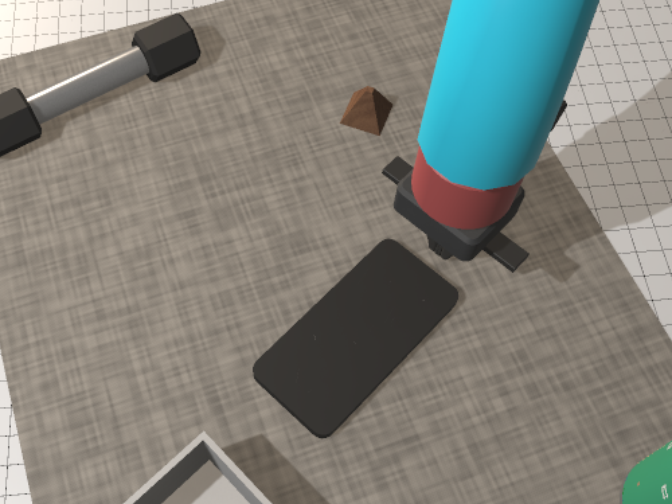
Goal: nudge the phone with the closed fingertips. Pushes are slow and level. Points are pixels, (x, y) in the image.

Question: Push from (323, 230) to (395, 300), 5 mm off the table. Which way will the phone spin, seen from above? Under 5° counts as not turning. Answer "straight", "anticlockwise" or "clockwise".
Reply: clockwise
